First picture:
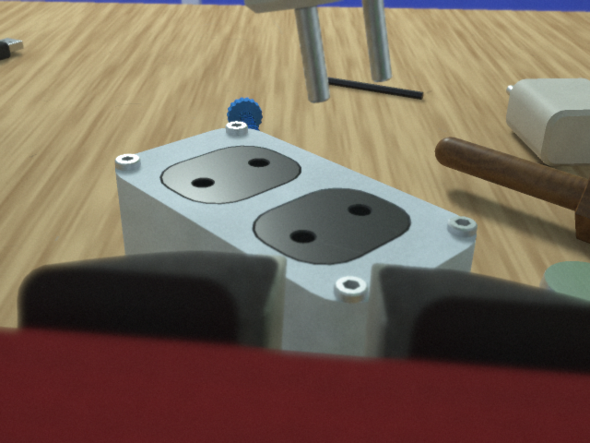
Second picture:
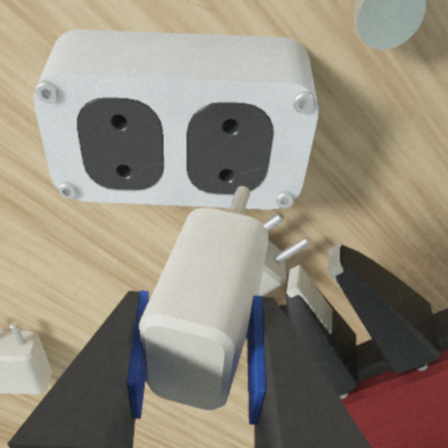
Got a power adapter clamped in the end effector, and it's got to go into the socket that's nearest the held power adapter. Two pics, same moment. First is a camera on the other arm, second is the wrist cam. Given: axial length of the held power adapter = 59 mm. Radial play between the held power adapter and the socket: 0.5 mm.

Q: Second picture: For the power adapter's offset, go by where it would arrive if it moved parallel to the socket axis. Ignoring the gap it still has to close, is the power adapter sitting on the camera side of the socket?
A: No
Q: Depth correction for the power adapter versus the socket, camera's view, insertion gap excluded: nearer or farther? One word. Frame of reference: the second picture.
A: nearer
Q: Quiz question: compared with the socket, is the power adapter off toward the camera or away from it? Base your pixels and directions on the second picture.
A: Away from it
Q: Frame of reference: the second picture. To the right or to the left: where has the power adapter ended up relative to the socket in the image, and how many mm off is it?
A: To the right, 3.8 mm
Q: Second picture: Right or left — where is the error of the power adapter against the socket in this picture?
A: Right
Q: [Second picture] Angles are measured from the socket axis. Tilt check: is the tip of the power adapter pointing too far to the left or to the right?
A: right
